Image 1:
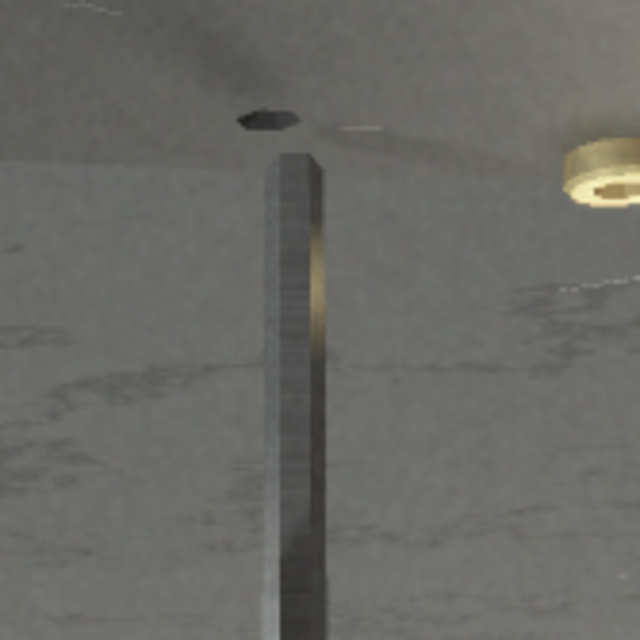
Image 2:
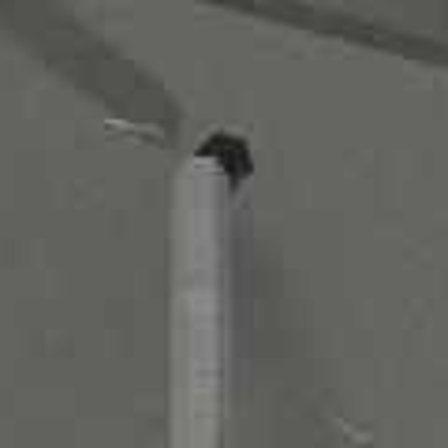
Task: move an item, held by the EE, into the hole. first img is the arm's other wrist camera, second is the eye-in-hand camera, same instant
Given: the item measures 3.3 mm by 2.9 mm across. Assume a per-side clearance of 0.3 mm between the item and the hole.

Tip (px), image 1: [294, 166]
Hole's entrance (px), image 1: [268, 120]
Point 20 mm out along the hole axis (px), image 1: [281, 470]
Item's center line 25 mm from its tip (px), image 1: [295, 557]
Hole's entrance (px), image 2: [224, 162]
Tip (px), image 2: [201, 175]
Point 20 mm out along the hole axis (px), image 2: [215, 247]
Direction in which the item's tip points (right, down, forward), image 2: [0.01, -0.74, 0.68]
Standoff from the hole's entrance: 2.8 mm
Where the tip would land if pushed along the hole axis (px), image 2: [202, 164]
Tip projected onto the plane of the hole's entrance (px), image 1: [292, 118]
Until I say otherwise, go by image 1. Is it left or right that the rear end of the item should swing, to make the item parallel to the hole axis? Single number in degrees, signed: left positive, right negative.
-2
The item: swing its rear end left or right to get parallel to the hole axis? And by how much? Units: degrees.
Right, 2°
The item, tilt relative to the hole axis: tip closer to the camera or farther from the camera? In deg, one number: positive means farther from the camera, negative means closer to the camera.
20
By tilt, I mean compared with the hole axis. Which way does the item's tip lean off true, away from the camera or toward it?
Away
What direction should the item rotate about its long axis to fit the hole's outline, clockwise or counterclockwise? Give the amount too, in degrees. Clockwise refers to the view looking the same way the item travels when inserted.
Clockwise, 14°
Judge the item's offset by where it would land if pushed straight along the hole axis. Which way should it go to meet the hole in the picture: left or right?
Left
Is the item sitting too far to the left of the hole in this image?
No
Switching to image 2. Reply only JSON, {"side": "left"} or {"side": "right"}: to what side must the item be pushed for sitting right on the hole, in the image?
{"side": "right"}
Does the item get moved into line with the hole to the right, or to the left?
right
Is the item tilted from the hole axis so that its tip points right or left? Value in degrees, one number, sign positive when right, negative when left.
-2
